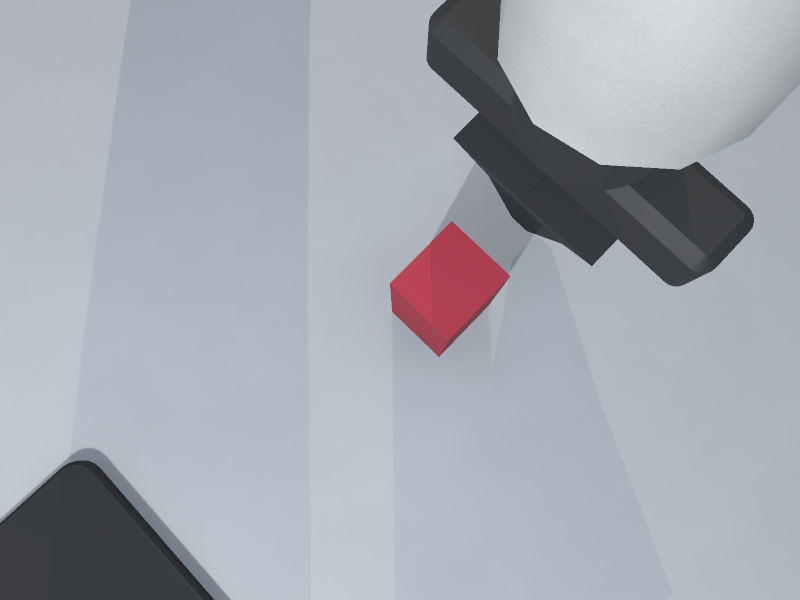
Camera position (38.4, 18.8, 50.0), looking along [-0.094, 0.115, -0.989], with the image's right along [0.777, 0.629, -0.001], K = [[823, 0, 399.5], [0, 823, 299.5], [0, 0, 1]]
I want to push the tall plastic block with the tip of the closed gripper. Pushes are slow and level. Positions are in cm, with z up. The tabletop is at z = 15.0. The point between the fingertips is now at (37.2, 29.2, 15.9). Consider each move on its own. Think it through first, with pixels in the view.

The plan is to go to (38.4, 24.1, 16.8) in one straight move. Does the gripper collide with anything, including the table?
Path of the gripper's tip: (531, 212) to (481, 321)
Height above the table: 0.9 cm to 1.8 cm
After 2.5 cm, a finger hits the tall plastic block at (495, 264).
Answer: Yes

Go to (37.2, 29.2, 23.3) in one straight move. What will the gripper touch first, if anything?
Path of the gripper's tip: (531, 212) to (565, 156)
Height above the table: 0.9 cm to 8.3 cm
Nothing is in the way.
Answer: Nothing

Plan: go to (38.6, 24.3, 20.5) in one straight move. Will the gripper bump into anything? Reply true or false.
Path of the gripper's tip: (531, 212) to (498, 308)
Height above the table: 0.9 cm to 5.5 cm
After 4.1 cm, a finger hits the tall plastic block at (503, 270).
Answer: true
